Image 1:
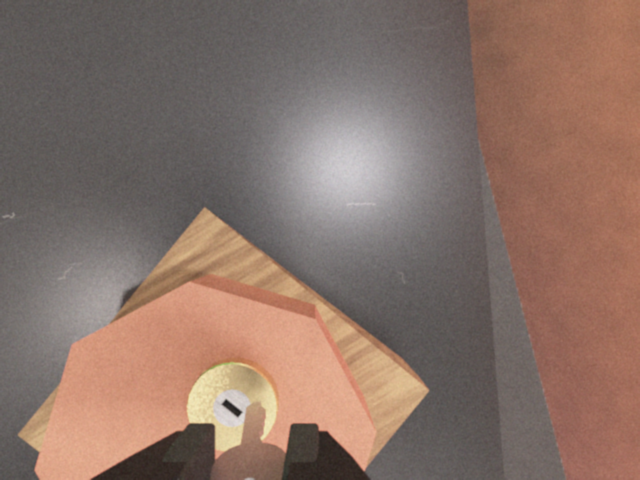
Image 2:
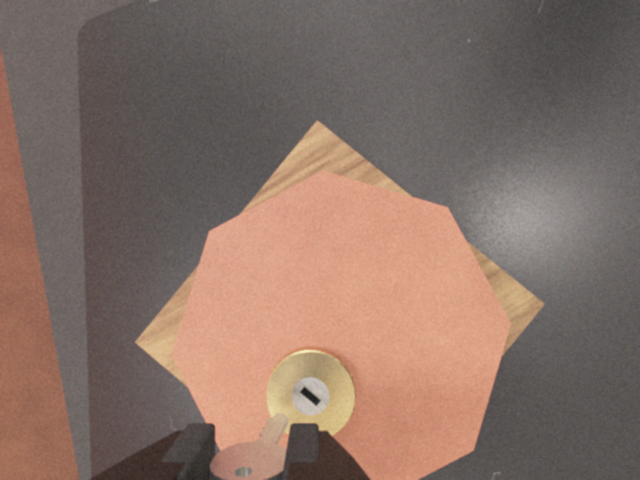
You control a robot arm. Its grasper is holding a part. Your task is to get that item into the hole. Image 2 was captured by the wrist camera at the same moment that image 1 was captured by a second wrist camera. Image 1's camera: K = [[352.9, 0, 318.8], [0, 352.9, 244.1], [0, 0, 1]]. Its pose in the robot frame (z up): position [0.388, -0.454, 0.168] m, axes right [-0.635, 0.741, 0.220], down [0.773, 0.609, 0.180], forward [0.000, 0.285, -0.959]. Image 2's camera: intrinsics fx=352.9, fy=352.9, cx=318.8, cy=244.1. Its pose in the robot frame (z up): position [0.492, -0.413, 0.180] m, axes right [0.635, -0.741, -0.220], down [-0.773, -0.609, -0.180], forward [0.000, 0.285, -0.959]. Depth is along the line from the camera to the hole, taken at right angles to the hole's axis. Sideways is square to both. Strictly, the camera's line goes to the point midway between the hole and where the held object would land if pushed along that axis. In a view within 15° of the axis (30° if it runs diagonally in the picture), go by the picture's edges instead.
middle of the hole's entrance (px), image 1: (232, 408)
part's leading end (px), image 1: (257, 404)
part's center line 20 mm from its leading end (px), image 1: (253, 444)
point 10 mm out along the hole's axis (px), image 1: (224, 423)
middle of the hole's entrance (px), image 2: (310, 396)
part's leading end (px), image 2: (279, 416)
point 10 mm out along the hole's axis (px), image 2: (308, 409)
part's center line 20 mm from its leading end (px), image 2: (262, 445)
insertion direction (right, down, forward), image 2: [0.02, 0.02, 1.00]
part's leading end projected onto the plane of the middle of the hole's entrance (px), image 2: (282, 408)
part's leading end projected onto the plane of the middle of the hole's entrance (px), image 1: (260, 396)
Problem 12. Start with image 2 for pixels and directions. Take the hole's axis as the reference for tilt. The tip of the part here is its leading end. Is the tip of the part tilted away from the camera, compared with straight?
Yes
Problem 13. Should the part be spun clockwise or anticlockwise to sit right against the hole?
clockwise
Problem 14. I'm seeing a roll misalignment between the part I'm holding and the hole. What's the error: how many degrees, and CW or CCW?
39° CCW
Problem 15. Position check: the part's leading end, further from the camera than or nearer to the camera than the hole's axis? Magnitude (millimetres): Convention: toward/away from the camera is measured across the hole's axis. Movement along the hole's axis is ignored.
further, 6.0 mm
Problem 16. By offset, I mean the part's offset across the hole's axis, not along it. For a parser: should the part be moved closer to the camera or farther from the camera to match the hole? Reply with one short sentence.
It should be moved closer to the camera.
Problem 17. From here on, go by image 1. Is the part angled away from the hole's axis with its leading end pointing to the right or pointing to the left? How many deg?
left, 6 deg
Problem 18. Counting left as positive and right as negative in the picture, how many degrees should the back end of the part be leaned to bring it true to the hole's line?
6°
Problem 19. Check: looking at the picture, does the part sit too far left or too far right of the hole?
Too far right
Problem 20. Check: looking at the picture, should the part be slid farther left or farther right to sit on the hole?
Farther left
